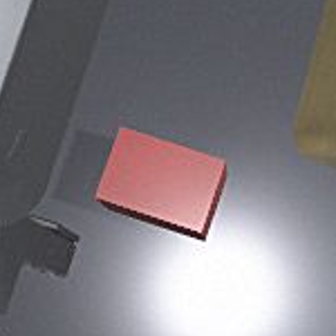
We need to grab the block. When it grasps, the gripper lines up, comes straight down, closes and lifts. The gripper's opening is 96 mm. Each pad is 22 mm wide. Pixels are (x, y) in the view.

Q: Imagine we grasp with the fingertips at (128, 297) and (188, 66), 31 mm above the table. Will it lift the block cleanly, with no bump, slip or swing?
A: Yes
